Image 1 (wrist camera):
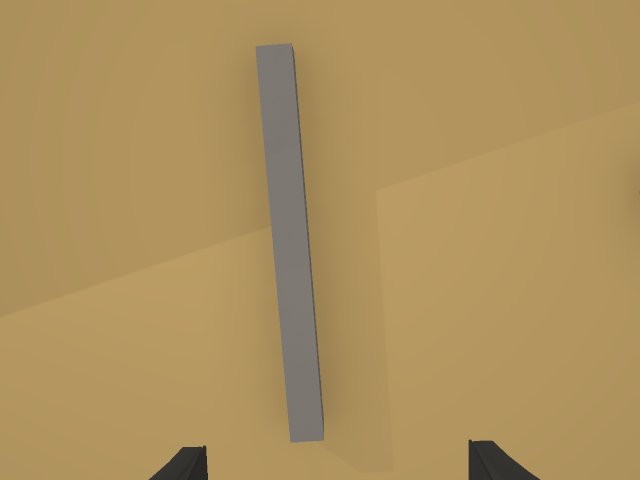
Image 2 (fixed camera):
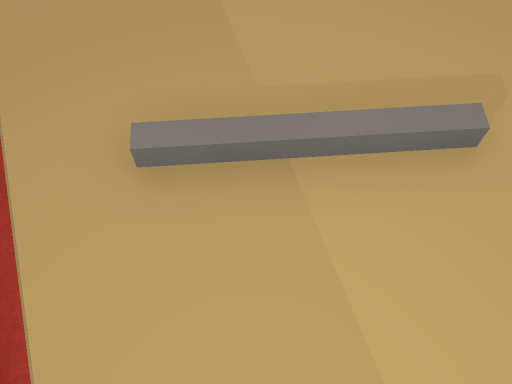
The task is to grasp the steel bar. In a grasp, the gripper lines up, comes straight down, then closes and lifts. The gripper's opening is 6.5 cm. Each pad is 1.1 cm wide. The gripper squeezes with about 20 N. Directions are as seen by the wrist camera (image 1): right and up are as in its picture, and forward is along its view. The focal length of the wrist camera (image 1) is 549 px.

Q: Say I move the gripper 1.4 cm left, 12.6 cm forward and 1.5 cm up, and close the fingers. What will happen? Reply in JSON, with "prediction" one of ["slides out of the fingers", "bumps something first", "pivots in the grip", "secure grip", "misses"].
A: {"prediction": "secure grip"}
